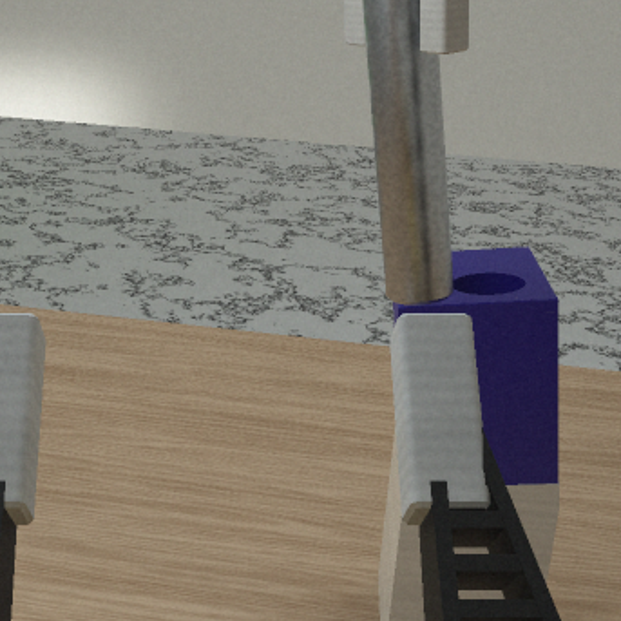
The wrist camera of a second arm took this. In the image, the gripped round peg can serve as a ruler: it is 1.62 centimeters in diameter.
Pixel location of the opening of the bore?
(488, 283)
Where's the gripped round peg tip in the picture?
(420, 296)
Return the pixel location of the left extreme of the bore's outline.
(450, 284)
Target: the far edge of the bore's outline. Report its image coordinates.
(486, 272)
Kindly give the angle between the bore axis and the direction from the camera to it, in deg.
72.3 degrees
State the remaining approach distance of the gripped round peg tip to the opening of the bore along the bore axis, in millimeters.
4.7 mm
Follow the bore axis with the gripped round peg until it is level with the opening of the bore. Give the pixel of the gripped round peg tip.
(420, 314)
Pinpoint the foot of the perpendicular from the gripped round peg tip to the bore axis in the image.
(487, 266)
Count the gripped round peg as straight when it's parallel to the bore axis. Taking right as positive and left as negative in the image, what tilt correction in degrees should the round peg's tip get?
-2.0°
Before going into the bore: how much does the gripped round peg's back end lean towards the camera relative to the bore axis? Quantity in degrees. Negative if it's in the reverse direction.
-1.4
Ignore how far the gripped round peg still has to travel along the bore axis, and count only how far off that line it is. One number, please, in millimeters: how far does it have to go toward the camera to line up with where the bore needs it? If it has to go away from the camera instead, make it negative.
-23.4 mm
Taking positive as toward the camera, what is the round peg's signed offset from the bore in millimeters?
+23.4 mm
